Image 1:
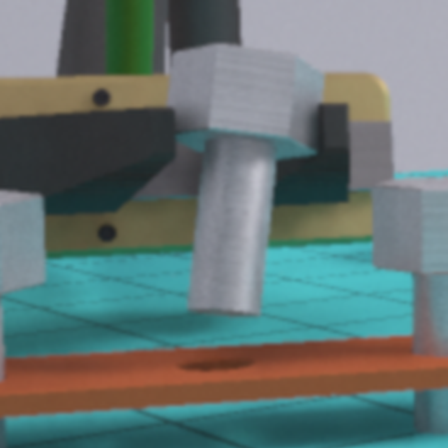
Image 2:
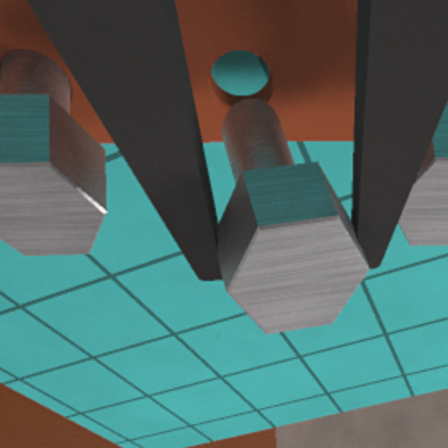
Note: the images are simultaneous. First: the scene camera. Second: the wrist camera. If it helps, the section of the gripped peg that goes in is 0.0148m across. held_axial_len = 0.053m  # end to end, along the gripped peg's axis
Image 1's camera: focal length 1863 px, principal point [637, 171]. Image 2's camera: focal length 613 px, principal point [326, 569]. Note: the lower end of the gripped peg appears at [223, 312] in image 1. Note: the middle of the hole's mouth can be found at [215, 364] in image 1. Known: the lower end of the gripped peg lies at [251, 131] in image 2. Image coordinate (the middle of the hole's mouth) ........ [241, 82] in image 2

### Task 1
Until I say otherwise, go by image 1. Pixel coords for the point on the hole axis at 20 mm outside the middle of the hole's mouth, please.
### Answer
[213, 267]

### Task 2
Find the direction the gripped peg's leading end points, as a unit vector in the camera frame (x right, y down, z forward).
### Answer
[-0.06, 0.98, -0.18]

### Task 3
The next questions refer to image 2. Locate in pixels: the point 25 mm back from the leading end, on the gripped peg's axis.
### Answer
[272, 197]

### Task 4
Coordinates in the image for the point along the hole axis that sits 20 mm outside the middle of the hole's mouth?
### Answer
[246, 152]

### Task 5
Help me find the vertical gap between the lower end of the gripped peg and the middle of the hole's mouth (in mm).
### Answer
11.0 mm

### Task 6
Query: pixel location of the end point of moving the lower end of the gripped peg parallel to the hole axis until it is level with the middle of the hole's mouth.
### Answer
[248, 94]

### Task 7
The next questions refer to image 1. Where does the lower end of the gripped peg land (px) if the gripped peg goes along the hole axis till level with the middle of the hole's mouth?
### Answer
[224, 366]

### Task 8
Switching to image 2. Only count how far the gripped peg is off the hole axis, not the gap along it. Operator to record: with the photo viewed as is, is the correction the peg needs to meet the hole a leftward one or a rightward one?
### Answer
Leftward

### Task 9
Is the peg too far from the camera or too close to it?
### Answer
Too far from the camera, by 2.9 mm.

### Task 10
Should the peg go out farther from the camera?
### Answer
No

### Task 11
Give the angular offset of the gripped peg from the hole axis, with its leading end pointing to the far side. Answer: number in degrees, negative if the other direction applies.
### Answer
13

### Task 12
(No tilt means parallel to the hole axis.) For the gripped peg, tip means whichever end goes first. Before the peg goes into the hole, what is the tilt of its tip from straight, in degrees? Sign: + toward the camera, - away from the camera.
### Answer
-13°

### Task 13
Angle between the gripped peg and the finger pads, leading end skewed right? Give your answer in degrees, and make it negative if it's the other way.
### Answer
-9
